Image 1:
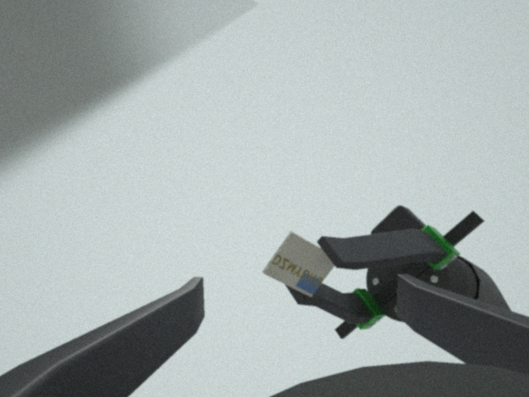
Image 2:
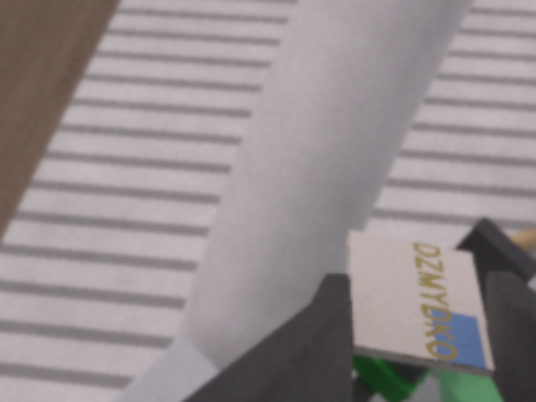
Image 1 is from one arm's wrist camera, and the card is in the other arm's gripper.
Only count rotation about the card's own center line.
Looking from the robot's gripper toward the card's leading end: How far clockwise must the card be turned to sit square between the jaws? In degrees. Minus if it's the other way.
-14
